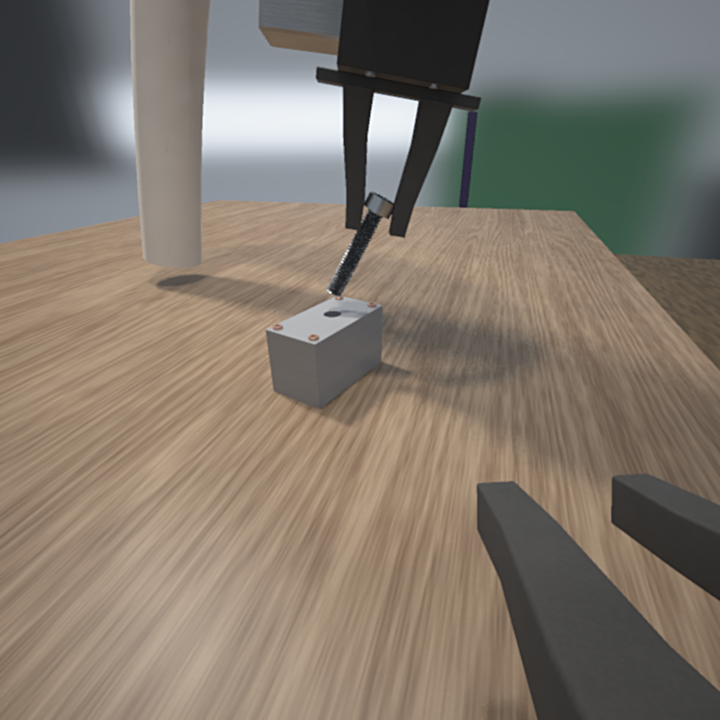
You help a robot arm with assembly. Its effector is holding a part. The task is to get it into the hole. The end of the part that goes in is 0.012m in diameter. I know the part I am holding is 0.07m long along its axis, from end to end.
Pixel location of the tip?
(333, 293)

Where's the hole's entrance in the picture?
(332, 314)

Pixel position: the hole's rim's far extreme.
(332, 310)

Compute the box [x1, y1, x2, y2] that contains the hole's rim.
[323, 310, 341, 317]

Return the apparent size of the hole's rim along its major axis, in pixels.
18 px

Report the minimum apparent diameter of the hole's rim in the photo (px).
7 px

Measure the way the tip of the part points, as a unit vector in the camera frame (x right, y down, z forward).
[-0.47, 0.80, 0.38]

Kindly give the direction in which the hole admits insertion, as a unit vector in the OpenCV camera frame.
[0.01, 0.88, 0.47]

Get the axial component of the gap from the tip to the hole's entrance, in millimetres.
12.8 mm

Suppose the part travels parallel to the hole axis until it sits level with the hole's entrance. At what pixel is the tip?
(334, 310)

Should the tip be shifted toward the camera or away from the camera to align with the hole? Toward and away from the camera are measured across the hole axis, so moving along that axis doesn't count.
Toward

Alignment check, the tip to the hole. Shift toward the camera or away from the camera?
Toward

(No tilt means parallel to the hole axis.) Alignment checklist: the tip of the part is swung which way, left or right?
left
